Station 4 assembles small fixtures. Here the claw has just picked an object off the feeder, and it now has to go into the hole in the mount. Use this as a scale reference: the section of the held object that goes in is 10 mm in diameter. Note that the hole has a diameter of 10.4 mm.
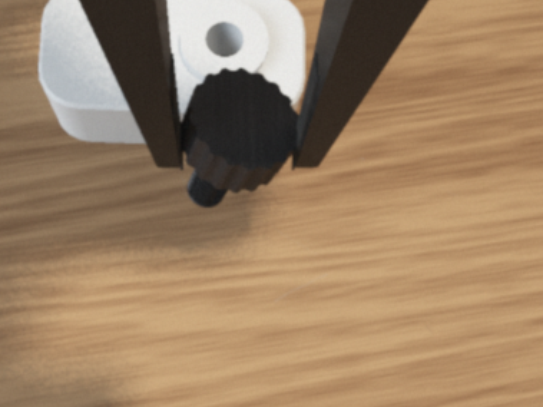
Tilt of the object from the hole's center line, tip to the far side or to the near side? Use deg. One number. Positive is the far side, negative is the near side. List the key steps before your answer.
Tip at (205, 191)
30 mm back along its center line: (242, 124)
If it were straight, that would be at (207, 139)
The difference has a component of 20.9 px to the far side
At about 4.59 px/mm, that's 20.9 / 4.59 = 4.6 mm
Its tail end leans asin(4.6 / 30) = 9° that way, so its tip points to the near side
So: -9

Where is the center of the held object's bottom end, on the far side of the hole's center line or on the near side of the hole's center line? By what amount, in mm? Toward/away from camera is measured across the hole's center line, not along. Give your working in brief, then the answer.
Tip at (205, 191), hole at (224, 39)
Gap along the axis ≈ 2.4 mm
Pushed straight in, it lands at (204, 194)
Its miss has a component of 155.9 px to the near side
Scale that way ≈ 3.57 px/mm
Offset = 155.9 / 3.57 = 43.7 mm
So: Near side, 43.7 mm

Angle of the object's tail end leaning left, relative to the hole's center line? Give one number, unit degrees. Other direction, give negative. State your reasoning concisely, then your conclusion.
Tip at (205, 191)
30 mm back along its center line: (242, 124)
If it were straight, that would be at (207, 139)
The difference has a component of 33.7 px right
At about 4.87 px/mm, that's 33.7 / 4.87 = 6.9 mm
Its tail end leans asin(6.9 / 30) = 13° that way, so its tip points left
So: -13

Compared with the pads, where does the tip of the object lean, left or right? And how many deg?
Left, 16 degrees
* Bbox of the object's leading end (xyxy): [186, 174, 223, 208]
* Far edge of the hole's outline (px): (225, 21)
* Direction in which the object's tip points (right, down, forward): [-0.27, 0.28, 0.92]
